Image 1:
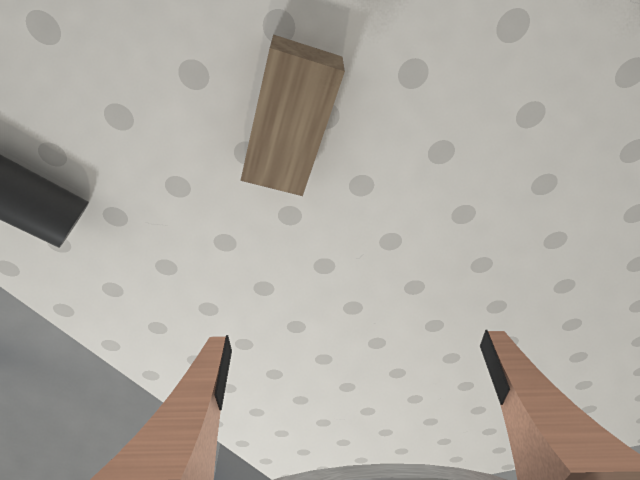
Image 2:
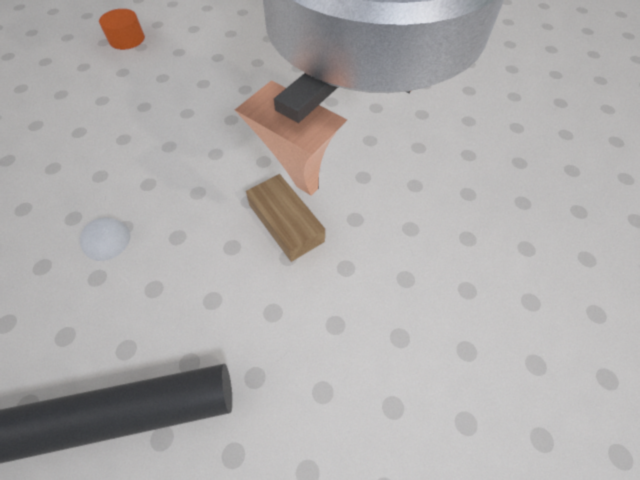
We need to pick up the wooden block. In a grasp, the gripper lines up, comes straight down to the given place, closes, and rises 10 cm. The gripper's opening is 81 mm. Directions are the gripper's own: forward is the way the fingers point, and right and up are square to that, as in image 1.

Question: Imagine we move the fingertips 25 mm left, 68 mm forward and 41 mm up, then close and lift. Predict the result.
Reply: The fingers miss it, and close on air.

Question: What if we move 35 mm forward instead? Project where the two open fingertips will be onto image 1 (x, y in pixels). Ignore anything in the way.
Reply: (244, 267) and (454, 263)

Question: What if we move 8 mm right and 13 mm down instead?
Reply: (260, 366) and (497, 361)

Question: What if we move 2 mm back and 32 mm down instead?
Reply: (242, 402) and (464, 397)

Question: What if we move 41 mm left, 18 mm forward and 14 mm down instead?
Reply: (135, 328) and (350, 324)

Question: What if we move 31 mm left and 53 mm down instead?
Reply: (173, 425) and (375, 422)

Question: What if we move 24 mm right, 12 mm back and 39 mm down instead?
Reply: (308, 436) and (535, 431)
